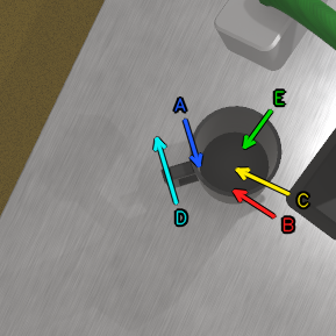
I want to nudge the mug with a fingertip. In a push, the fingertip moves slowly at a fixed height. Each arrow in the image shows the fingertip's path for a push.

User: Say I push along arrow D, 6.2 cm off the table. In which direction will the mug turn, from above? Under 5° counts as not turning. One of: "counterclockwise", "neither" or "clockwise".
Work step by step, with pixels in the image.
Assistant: The push goes from [176, 202] to [157, 139].
In the image, it goes mostly up.
The center of mass is at [228, 162].
The push's line passes left of the center of mass.
Pushing up, left of the center of mass, turns it clockwise.
Answer: clockwise
